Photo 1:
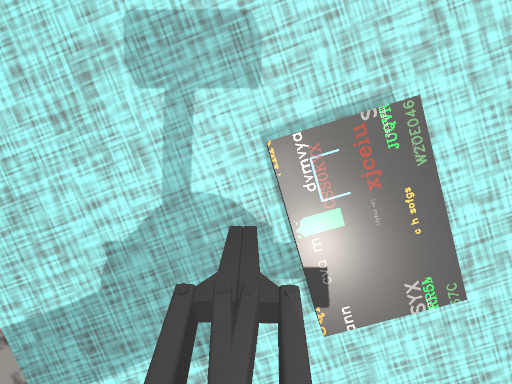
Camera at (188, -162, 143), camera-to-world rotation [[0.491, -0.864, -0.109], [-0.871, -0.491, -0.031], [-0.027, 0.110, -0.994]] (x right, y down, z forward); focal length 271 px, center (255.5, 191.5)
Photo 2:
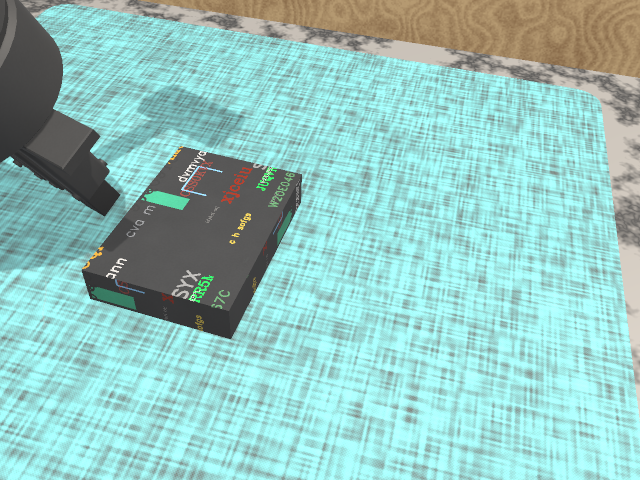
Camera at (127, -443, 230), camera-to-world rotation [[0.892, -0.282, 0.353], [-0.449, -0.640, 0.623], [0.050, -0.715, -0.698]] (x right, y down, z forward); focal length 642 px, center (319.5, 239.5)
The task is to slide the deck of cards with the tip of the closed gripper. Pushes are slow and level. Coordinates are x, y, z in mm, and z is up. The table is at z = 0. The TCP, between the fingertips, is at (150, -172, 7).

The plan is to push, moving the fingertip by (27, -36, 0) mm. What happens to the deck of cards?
It slides along with almost no turn.

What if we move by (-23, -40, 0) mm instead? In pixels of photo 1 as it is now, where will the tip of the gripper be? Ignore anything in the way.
(288, 309)

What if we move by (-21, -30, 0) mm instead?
(273, 298)

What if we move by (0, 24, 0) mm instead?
(203, 214)

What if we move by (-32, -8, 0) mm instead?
(227, 295)
